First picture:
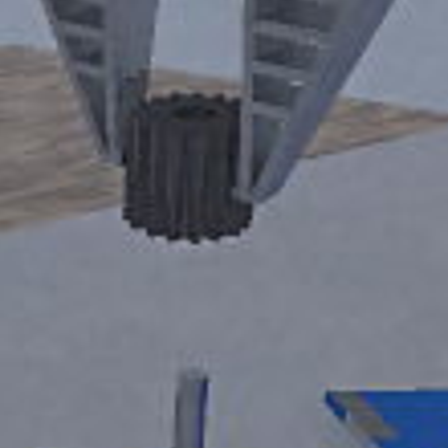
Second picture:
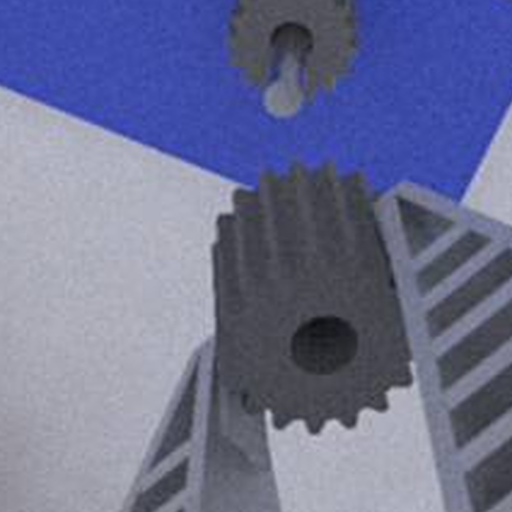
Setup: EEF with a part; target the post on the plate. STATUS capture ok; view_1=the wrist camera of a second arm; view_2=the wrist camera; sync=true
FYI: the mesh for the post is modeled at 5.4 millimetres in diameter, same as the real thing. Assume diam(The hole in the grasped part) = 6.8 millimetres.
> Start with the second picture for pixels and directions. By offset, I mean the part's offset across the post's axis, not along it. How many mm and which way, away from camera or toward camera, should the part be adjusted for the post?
4 mm toward the camera.

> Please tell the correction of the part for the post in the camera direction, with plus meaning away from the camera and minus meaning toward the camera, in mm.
-4 mm

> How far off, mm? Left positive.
-5 mm

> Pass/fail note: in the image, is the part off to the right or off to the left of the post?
Off to the right

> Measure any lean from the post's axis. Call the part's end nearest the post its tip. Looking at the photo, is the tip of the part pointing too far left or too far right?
It's pointing too far left.

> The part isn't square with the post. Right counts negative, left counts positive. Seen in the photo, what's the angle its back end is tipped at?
-9°

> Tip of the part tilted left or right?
Left

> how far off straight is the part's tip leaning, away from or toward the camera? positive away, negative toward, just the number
-2°

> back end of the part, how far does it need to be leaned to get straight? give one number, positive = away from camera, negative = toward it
-2°

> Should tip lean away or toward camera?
away
